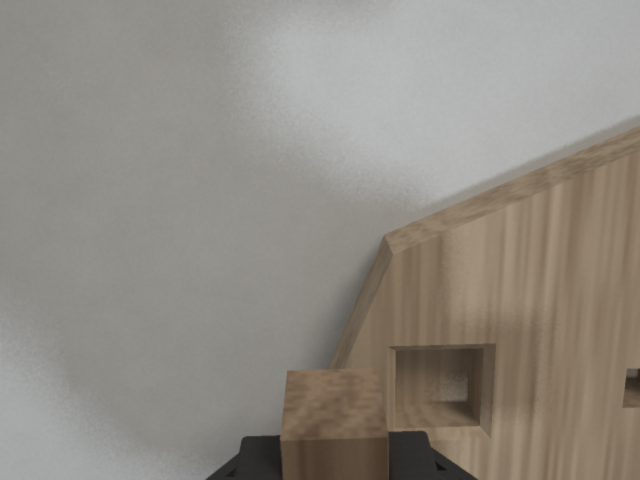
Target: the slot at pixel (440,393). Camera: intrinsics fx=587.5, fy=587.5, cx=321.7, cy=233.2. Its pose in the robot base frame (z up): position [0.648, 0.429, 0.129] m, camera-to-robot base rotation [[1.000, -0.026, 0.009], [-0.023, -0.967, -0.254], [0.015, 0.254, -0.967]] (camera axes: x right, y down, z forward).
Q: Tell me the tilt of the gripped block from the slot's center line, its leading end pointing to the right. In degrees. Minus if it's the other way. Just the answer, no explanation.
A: +1
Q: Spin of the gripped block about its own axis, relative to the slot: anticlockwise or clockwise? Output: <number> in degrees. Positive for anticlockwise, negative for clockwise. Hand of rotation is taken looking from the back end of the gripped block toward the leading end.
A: +1
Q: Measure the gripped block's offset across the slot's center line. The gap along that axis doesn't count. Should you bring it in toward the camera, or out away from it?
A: Out away from it
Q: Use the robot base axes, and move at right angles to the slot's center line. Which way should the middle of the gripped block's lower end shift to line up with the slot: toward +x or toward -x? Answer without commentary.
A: +x
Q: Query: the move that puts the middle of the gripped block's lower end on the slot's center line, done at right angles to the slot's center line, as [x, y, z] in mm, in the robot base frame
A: [23.4, -3.1, 0.0]
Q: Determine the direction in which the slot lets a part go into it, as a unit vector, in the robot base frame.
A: [0.00, 0.00, -1.00]
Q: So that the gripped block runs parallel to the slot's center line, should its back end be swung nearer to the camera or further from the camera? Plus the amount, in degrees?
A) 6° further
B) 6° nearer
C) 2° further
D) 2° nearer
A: D
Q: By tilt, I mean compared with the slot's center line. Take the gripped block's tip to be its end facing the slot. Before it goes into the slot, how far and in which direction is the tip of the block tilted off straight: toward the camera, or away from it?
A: 2° toward the camera
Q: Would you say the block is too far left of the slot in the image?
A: Yes
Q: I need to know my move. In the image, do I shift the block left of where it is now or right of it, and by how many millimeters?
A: Right of it, 22.2 mm
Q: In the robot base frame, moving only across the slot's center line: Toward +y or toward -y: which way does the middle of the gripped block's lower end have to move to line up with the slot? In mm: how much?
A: 3.1 mm -y
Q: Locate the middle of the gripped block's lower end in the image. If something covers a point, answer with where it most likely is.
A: (333, 407)
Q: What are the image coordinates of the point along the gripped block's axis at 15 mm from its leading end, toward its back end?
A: (335, 457)
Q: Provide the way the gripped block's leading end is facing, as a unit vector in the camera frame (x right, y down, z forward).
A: [0.00, -0.30, 0.95]
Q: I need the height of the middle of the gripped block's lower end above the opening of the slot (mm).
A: 9.3
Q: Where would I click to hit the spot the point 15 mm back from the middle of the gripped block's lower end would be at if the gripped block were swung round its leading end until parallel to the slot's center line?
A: (336, 453)
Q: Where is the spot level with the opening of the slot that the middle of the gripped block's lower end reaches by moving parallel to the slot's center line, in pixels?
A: (331, 384)
